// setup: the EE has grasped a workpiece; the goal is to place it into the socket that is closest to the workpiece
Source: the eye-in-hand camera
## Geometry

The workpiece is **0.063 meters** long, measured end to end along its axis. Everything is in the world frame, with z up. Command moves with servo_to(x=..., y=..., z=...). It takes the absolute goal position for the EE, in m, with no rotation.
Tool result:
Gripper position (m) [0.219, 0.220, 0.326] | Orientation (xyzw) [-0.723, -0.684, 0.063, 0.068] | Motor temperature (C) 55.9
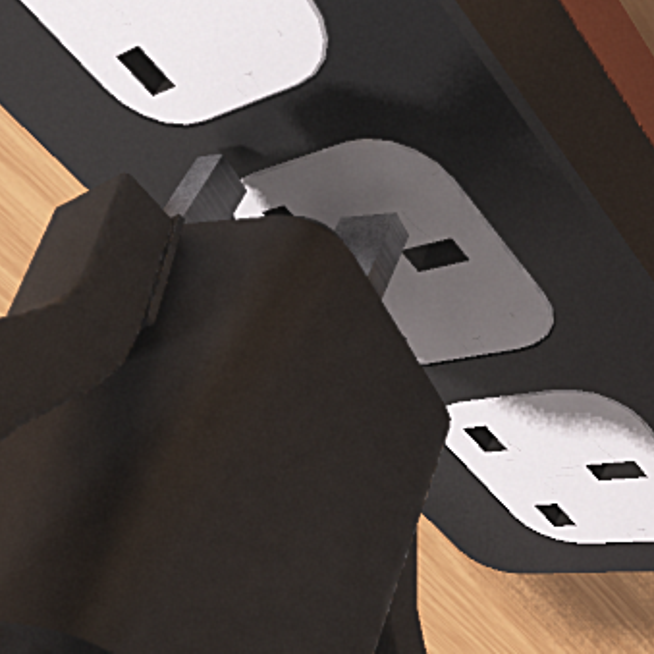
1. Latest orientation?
[-0.723, -0.684, 0.063, 0.068]
